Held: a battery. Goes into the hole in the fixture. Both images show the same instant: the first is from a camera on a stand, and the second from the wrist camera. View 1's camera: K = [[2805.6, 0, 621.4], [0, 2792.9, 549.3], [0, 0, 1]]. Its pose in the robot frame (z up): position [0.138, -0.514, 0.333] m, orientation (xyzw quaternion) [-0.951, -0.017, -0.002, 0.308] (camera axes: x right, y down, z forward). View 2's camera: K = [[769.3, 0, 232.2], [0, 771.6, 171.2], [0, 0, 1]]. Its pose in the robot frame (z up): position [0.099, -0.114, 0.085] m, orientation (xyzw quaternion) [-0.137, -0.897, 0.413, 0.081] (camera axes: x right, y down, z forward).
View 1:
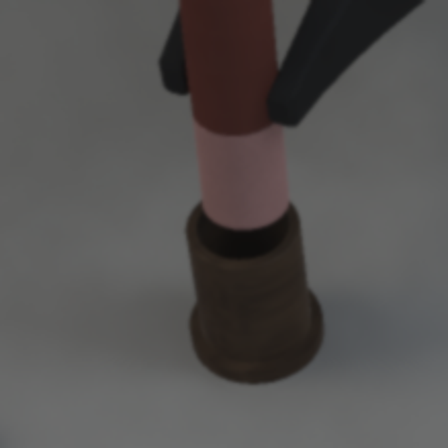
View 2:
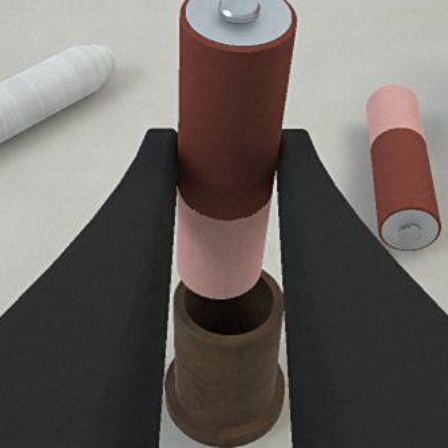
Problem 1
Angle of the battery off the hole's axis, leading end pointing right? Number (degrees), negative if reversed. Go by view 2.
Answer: -2
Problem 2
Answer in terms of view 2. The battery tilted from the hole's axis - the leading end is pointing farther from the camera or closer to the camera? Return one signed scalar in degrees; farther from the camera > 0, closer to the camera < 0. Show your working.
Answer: If it were straight, the battery would be seen about 43° from end-on
It's seen about 37° from end-on
Its top leans 43 - 37 = 6° closer to the camera, so its leading end points farther from the camera
=> 6
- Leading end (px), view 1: [246, 202]
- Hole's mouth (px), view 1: [242, 225]
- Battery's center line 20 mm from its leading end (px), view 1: [236, 108]
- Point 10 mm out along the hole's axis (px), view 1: [237, 184]
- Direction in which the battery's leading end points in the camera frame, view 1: [-0.02, 0.67, 0.74]
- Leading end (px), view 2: [219, 264]
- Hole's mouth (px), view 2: [228, 299]
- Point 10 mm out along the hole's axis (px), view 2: [230, 259]
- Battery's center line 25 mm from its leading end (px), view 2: [227, 159]
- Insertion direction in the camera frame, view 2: [-0.03, 0.76, 0.65]
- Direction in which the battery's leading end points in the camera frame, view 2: [-0.06, 0.69, 0.72]
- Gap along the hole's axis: 7.5 mm
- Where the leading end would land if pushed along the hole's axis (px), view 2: [218, 294]
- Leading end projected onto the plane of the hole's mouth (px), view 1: [250, 232]
